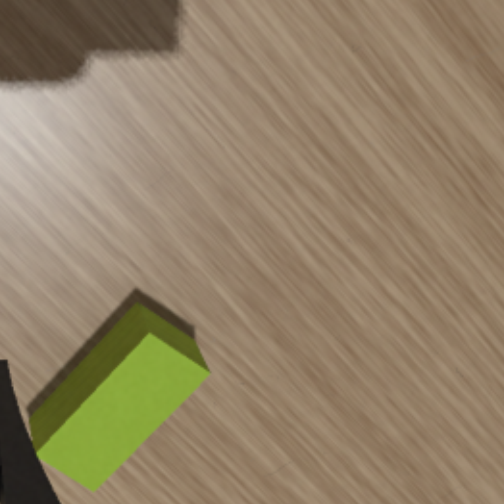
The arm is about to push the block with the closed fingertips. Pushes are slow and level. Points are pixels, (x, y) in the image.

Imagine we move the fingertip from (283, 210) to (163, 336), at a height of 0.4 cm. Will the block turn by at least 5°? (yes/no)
no
